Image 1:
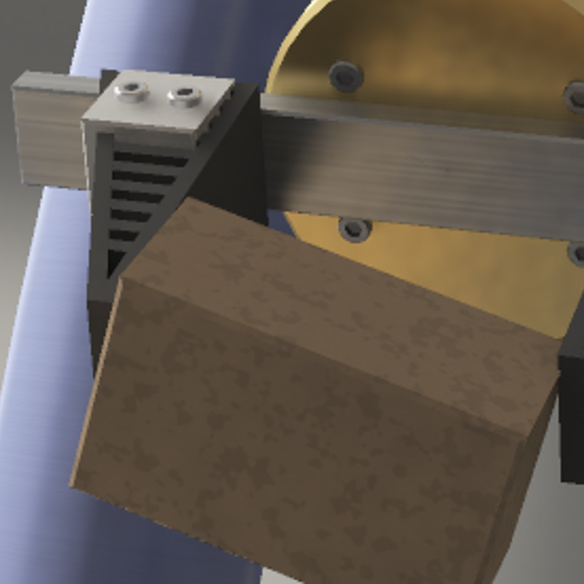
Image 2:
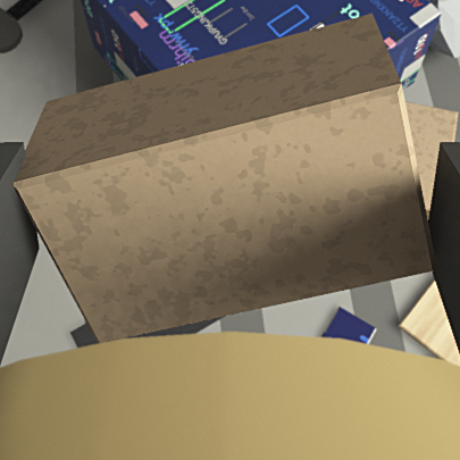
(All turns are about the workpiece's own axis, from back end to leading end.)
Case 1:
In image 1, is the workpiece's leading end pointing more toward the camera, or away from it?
toward
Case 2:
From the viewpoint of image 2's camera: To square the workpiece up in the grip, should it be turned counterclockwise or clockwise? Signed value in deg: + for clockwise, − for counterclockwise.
16
